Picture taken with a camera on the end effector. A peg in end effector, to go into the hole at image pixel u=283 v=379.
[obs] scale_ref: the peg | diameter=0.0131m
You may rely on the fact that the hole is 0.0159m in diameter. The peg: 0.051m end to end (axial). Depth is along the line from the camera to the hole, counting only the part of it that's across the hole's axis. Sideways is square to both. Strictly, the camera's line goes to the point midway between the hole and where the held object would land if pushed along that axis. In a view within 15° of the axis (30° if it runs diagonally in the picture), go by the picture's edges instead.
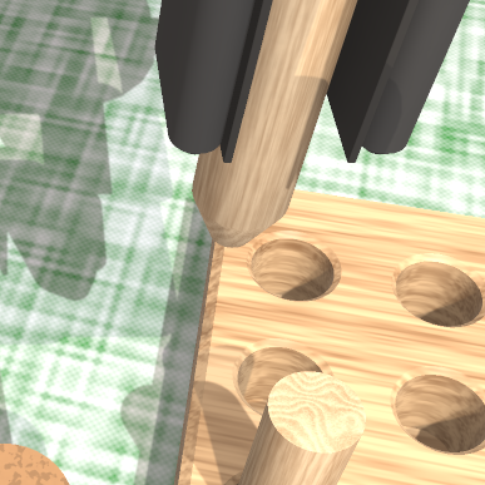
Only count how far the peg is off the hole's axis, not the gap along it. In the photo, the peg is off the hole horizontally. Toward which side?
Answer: The left side
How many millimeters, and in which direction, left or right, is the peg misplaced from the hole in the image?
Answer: 14.3 mm, left
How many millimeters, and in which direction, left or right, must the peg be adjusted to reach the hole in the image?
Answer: 14.3 mm, right
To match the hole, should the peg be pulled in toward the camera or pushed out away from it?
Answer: Pushed out
